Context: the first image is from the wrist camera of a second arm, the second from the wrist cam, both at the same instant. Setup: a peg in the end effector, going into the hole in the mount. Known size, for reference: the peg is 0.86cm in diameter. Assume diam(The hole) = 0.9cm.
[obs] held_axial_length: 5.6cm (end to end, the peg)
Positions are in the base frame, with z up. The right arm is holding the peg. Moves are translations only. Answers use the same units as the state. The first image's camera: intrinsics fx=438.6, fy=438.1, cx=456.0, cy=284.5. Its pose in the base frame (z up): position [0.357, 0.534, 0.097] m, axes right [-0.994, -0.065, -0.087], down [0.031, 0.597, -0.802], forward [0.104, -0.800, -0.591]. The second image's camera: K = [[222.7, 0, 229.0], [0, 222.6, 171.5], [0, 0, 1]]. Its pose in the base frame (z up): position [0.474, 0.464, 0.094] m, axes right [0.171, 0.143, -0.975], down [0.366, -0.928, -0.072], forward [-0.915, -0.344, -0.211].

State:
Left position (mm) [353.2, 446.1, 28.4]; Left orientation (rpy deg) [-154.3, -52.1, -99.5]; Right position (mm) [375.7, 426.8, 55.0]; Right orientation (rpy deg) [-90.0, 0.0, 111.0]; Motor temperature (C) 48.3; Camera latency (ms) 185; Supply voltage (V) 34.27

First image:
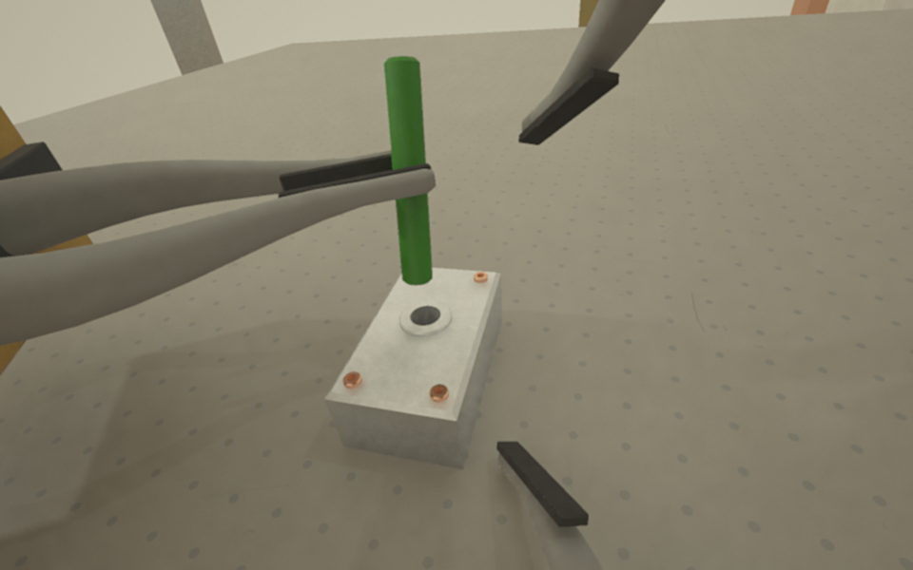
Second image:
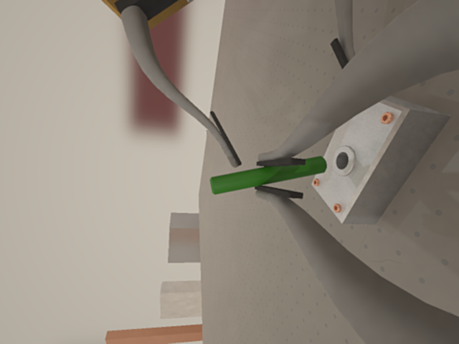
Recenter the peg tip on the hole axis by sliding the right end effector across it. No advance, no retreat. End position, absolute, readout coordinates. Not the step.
[374.6, 429.0, 55.0]
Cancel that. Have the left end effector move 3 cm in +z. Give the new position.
[353.2, 446.1, 58.4]
